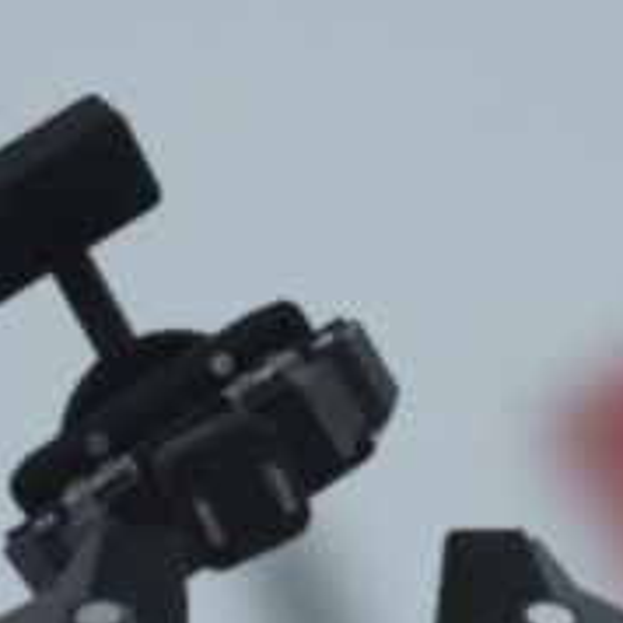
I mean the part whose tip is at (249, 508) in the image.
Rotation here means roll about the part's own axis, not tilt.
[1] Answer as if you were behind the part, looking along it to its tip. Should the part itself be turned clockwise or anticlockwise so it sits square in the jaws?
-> clockwise
